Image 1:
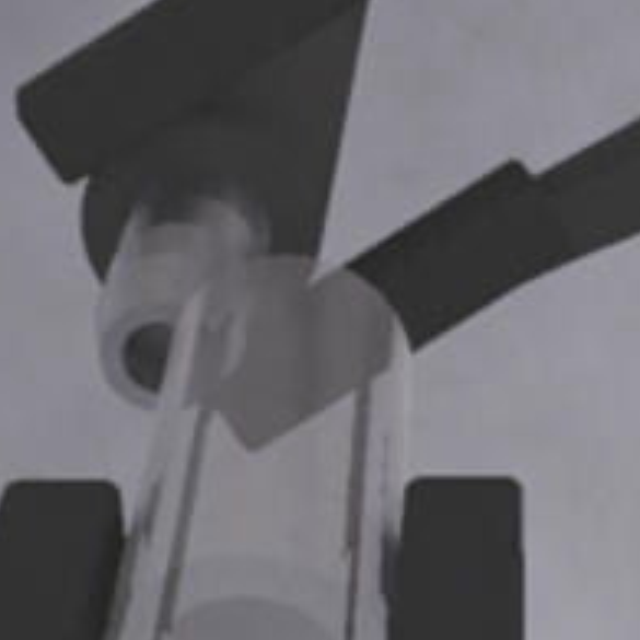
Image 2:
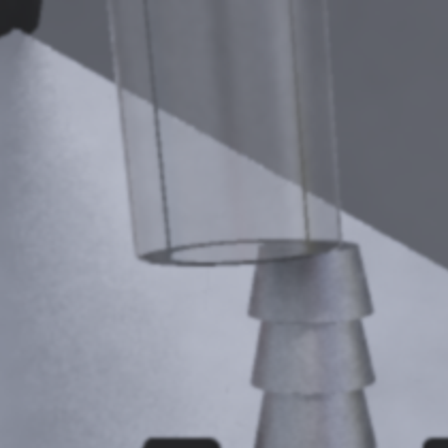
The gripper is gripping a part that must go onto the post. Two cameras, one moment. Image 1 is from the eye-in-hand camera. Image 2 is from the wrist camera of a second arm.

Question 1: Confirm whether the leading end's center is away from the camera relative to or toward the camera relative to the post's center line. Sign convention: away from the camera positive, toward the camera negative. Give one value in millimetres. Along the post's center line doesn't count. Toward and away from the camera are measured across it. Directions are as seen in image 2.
-7

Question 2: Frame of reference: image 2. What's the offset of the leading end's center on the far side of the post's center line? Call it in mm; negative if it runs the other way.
-7

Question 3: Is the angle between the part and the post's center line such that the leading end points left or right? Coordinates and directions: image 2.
Right

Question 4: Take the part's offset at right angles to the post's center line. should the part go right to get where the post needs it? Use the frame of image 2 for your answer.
yes

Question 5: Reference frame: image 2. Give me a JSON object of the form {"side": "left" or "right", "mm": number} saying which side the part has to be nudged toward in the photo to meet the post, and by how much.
{"side": "right", "mm": 5}
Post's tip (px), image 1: (160, 358)
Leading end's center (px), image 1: (291, 364)
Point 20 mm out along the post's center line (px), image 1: (116, 498)
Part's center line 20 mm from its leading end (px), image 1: (270, 515)
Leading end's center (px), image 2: (239, 252)
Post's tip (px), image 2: (308, 245)
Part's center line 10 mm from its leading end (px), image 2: (227, 115)
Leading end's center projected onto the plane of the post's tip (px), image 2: (239, 257)
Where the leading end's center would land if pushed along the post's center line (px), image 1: (291, 361)

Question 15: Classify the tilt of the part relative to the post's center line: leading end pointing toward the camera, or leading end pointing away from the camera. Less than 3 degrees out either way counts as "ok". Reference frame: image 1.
ok

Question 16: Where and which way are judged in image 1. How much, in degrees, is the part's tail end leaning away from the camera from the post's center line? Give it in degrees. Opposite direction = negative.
+1
